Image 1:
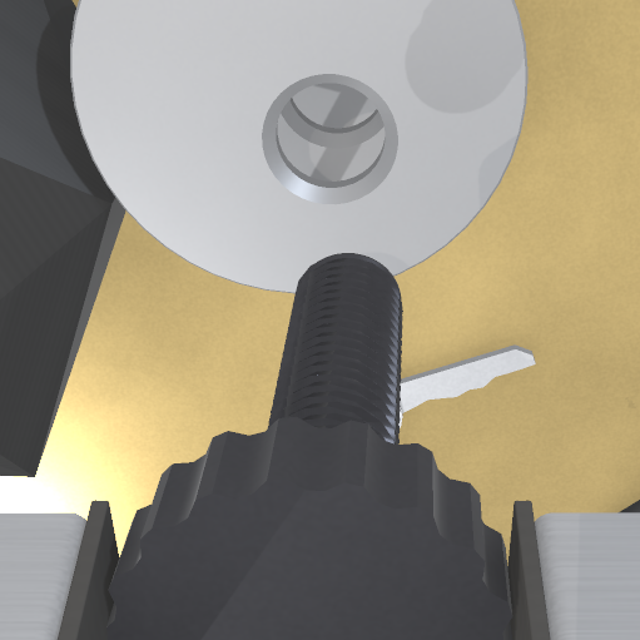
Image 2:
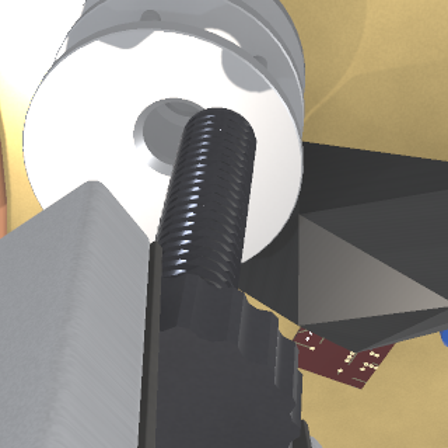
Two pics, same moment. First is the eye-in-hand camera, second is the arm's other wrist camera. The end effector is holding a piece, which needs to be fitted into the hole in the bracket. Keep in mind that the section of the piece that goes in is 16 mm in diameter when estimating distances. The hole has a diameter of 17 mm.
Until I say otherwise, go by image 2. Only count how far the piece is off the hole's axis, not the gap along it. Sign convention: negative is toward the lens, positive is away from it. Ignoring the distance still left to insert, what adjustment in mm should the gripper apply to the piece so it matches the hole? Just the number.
14
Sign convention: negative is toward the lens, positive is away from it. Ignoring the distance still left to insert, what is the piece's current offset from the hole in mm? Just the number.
-14
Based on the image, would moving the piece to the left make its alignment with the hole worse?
No
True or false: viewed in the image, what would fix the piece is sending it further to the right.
False
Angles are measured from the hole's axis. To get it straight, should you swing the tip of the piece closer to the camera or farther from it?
farther
